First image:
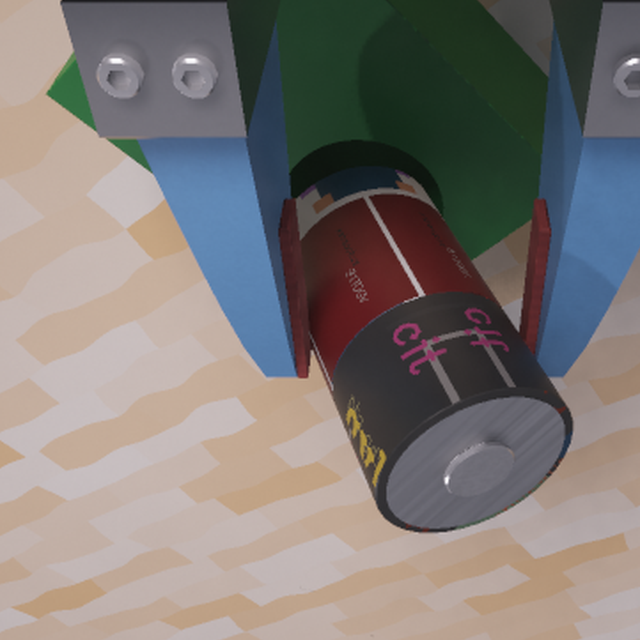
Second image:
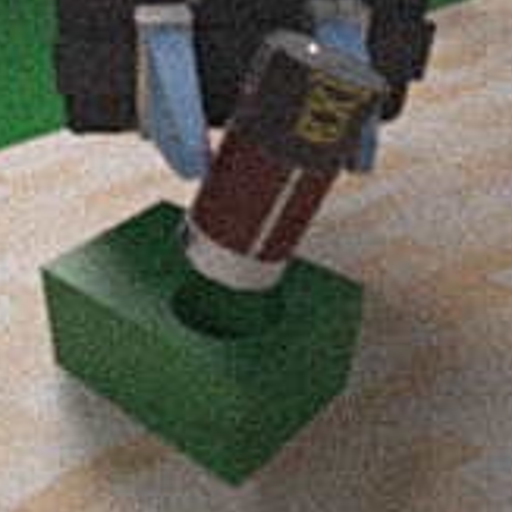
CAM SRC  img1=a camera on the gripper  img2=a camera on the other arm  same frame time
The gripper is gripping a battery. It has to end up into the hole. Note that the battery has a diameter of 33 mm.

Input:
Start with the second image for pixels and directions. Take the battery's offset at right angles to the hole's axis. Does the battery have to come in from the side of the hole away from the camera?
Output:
Yes
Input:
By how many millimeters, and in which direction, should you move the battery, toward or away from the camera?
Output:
4 mm toward the camera
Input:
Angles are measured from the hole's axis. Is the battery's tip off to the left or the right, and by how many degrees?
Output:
The left, 21.6°
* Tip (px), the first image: (355, 236)
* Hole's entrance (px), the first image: (362, 210)
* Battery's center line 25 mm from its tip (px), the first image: (398, 316)
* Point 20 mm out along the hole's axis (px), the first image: (355, 269)
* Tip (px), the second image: (227, 255)
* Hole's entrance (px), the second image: (227, 303)
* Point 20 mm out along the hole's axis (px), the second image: (230, 249)
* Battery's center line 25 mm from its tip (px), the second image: (264, 184)
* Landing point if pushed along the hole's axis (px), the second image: (225, 295)
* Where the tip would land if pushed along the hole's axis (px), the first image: (360, 193)
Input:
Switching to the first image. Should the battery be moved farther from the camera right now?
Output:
Yes
